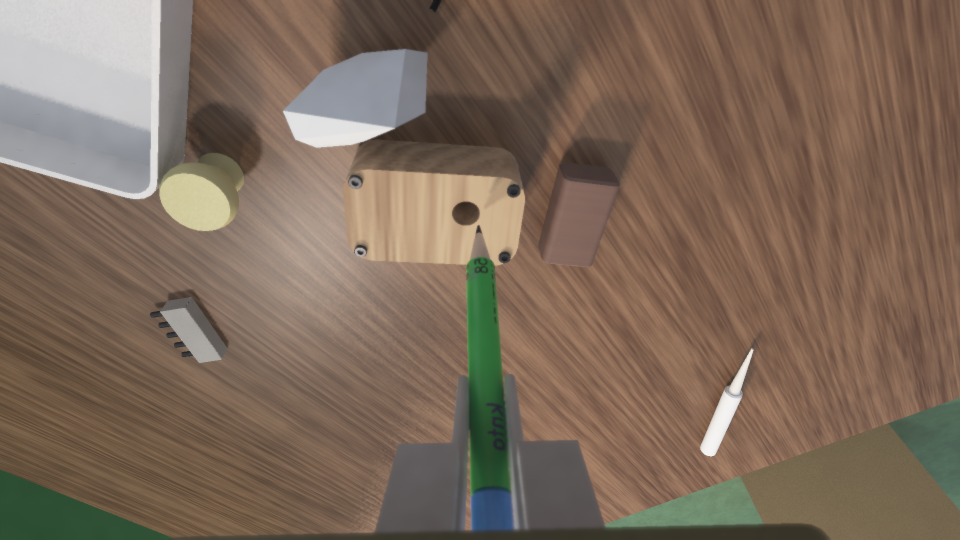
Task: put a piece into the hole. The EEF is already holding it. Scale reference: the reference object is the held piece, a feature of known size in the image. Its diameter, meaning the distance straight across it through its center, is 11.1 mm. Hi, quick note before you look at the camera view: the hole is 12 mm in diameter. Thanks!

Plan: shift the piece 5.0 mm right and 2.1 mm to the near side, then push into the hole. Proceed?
No. That move goes the wrong way. Swing the piece's rear end 10 deg to the near side, pivoting on its leading end. Shift the piece 5.0 mm left and 2.1 mm to the near side. Then slide it straight in.
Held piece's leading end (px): (478, 226)
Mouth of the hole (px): (465, 213)
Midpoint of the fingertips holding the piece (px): (486, 396)
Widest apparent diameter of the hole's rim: 28 px
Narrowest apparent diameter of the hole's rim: 24 px
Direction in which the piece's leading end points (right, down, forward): [-0.04, -0.73, 0.69]
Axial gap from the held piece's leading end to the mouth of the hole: 6.9 mm
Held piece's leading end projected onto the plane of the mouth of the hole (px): (477, 217)
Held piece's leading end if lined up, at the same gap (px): (466, 222)
